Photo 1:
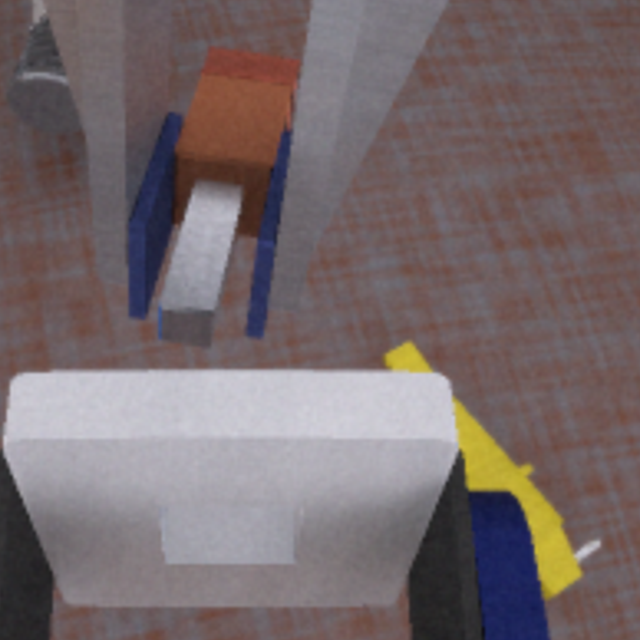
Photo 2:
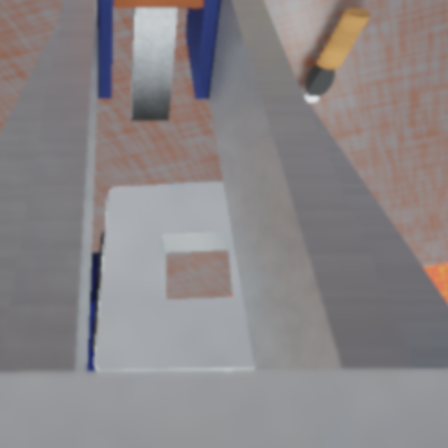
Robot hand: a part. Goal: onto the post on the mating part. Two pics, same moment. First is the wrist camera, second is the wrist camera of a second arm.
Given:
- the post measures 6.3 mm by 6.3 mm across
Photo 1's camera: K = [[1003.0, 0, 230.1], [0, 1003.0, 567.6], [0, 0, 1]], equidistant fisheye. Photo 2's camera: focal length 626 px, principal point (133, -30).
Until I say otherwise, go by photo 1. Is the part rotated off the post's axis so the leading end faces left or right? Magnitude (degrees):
Left, 10 deg
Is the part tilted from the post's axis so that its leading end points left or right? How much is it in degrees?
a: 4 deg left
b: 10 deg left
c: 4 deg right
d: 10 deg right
b
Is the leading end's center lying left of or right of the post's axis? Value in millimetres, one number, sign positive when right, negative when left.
7.9
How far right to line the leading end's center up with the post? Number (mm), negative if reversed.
-7.9
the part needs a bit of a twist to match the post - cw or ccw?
cw
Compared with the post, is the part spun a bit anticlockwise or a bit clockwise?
anticlockwise
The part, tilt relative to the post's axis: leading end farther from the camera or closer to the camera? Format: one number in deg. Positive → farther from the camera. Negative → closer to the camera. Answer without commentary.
-6
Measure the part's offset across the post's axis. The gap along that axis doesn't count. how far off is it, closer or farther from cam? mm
closer, 11.1 mm
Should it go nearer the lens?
No
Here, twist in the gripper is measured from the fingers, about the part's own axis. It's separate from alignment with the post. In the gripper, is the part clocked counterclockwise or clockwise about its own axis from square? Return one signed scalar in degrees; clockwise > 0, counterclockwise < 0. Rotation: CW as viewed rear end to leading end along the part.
0
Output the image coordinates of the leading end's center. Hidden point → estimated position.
(230, 475)
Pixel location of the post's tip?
(184, 328)
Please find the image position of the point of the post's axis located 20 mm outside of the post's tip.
(147, 467)
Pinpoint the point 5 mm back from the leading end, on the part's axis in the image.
(230, 525)
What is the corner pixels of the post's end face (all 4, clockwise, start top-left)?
(162, 309), (208, 316), (205, 347), (161, 340)
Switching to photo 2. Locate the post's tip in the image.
(149, 110)
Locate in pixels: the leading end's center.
(195, 264)
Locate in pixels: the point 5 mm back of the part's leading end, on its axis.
(197, 279)
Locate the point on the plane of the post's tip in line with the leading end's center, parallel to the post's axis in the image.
(208, 155)
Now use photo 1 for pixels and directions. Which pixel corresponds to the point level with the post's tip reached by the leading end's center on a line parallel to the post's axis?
(270, 277)
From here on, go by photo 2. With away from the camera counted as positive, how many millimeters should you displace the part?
8.9 mm
